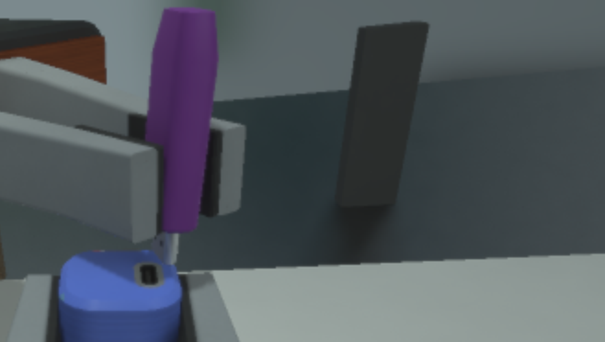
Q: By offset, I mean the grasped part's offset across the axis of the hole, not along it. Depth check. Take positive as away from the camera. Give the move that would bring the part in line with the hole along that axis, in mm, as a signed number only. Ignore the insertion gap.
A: -4
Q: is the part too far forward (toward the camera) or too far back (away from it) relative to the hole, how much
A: too far back, 4 mm
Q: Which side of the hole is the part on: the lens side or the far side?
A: the far side
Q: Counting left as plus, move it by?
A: 2 mm
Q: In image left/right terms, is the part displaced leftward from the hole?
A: No
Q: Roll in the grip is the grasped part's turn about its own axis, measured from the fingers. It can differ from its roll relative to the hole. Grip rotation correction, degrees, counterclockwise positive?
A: +21°
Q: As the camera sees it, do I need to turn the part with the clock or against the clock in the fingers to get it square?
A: against
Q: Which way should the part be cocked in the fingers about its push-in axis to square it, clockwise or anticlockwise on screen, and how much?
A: anticlockwise, 21°
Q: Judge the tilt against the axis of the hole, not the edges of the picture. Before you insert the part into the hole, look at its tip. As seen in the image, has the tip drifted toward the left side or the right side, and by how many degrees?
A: The left side, 2 degrees
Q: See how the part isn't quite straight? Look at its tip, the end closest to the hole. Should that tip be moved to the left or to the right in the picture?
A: Right
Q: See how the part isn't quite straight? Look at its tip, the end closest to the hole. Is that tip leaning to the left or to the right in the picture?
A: Left
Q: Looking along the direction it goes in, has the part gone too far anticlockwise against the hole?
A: Yes
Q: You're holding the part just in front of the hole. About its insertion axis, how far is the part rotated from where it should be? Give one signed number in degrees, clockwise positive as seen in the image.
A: -14°
